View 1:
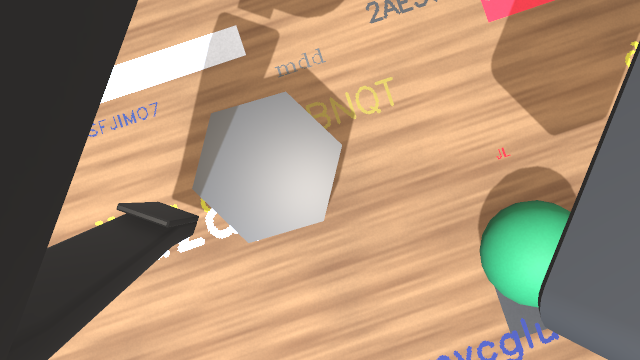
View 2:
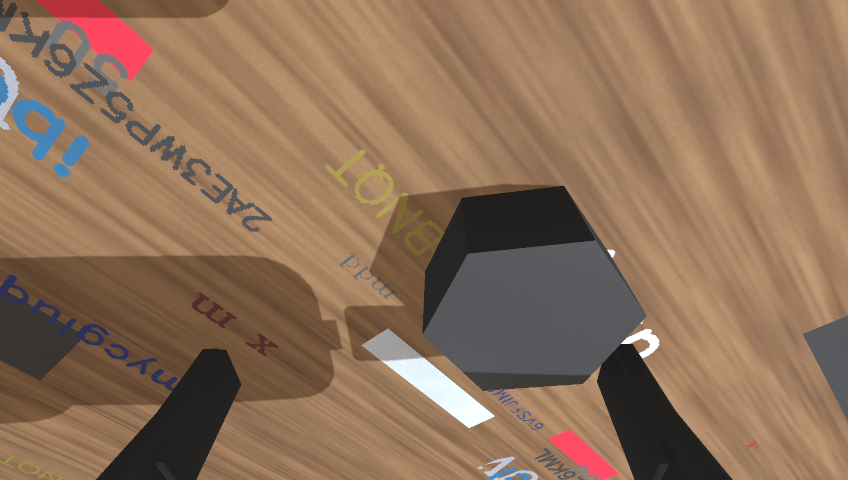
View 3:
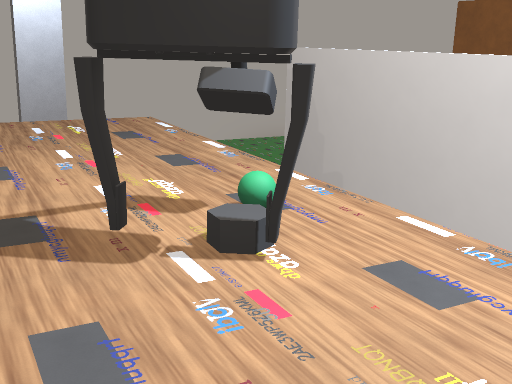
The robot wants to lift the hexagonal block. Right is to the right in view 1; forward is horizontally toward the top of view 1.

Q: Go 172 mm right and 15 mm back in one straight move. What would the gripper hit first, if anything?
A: The hexagonal block
